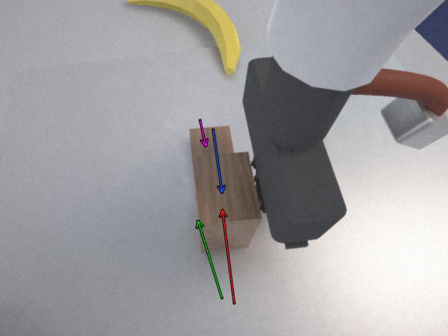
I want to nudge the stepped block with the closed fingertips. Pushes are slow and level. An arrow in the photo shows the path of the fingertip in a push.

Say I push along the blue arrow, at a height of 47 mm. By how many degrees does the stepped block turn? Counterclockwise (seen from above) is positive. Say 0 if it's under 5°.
0
